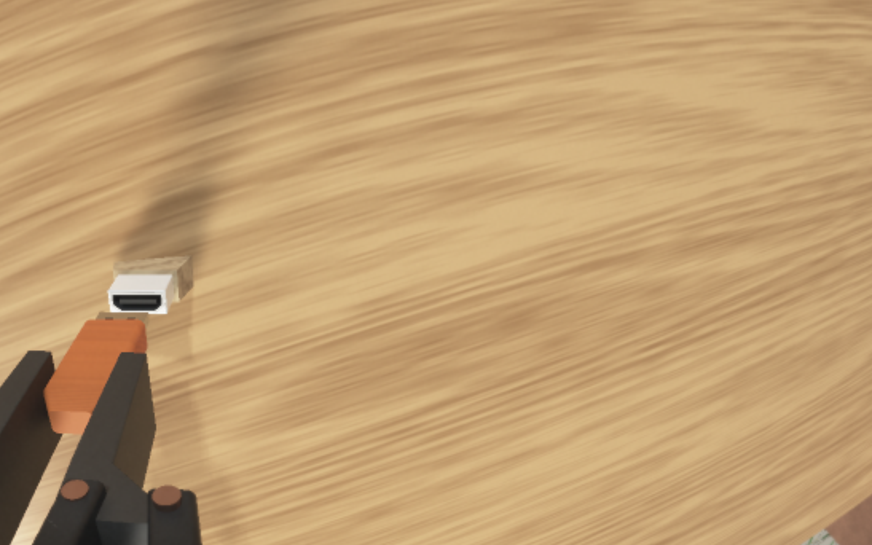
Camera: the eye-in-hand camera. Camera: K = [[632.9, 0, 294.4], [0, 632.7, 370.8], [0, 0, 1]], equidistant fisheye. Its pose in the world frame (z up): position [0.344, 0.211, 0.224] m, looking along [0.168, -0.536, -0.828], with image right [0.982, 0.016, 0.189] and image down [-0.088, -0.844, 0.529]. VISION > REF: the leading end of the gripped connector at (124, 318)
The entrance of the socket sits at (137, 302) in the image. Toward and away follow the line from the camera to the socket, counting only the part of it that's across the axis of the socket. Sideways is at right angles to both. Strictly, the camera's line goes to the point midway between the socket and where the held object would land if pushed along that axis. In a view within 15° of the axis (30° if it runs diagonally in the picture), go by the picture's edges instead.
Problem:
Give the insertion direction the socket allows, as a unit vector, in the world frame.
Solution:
[0.21, 0.00, -0.98]

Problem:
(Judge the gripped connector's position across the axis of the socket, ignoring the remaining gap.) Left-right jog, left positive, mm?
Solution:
-0.9 mm

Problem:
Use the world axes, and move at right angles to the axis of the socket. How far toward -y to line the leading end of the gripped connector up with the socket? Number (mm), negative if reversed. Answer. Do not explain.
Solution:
+0.5

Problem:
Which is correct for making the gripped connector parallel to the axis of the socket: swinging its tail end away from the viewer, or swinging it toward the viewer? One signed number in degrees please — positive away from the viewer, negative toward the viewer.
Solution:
0
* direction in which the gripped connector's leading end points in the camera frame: [0.02, -0.54, 0.84]
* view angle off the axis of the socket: 30 deg
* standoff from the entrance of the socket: 11.0 mm
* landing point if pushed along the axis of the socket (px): (134, 301)
